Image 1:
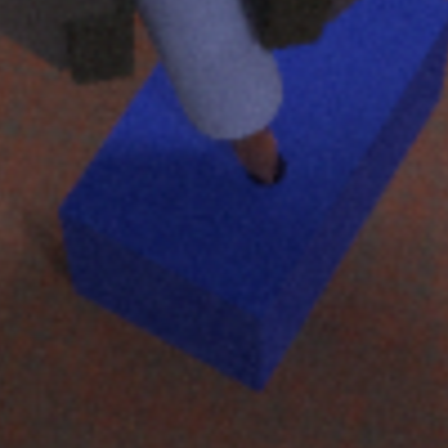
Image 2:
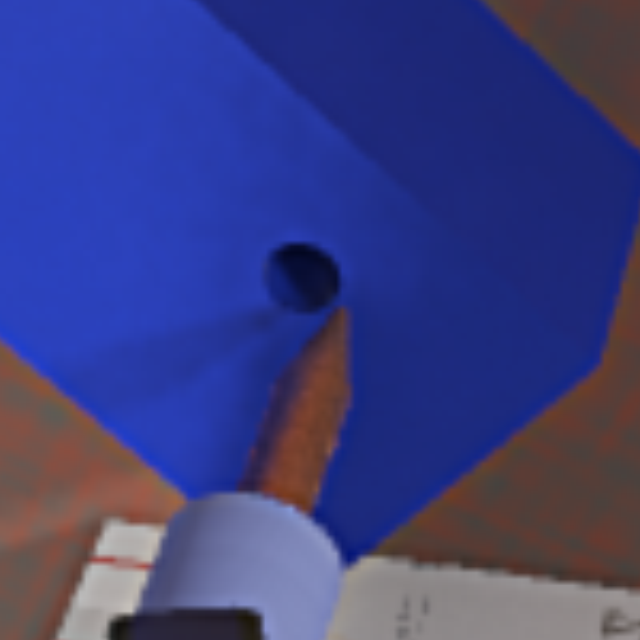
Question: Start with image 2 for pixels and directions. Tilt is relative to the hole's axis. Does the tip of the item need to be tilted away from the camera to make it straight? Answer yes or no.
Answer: yes
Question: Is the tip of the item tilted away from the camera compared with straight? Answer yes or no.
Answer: no
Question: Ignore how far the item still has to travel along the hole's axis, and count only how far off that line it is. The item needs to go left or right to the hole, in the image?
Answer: Left
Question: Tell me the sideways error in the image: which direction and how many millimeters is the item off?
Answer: Right, 3.1 mm
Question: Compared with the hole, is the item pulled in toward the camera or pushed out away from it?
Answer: Pulled in
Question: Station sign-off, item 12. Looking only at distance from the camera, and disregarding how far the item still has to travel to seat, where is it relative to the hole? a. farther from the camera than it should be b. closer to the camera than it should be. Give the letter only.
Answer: b
